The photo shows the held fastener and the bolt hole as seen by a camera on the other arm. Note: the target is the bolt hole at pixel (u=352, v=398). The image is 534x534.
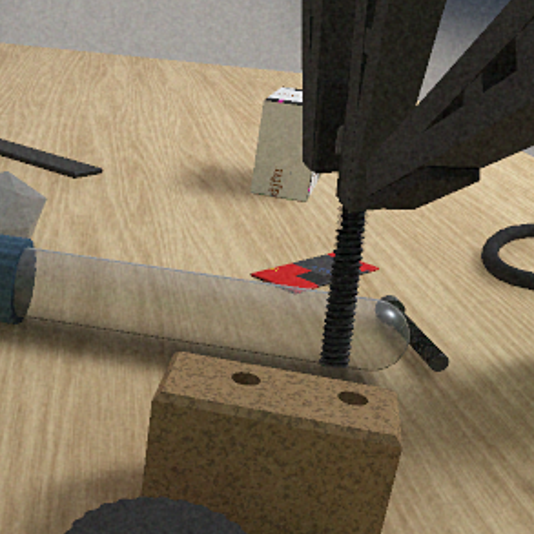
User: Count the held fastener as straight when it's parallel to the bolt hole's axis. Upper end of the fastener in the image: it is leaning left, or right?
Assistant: left
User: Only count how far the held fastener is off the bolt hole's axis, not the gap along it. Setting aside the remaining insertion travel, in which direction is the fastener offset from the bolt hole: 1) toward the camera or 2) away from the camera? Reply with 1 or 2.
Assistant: 1
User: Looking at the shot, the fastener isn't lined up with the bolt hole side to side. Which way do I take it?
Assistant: Right
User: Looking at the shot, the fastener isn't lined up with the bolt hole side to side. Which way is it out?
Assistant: Left
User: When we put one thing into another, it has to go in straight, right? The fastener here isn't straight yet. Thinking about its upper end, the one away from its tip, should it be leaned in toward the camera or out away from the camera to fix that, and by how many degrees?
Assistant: In toward the camera, 10 degrees.
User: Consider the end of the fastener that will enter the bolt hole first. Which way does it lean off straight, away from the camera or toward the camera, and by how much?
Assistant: Toward the camera, 10°
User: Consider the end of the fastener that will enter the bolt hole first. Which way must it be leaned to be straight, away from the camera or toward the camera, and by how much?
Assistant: Away from the camera, 10°
